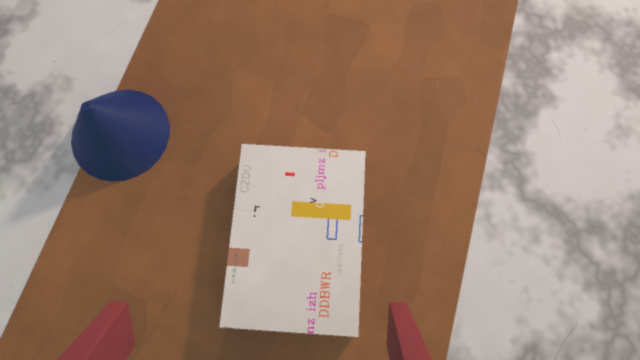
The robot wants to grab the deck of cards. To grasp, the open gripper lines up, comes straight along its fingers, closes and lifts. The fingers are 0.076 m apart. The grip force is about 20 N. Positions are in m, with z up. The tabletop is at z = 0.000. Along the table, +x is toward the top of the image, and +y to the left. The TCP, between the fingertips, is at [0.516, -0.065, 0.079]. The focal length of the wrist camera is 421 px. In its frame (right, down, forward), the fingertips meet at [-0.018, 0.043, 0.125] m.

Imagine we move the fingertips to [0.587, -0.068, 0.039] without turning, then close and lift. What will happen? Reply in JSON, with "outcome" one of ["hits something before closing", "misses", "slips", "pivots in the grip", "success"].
{"outcome": "misses"}
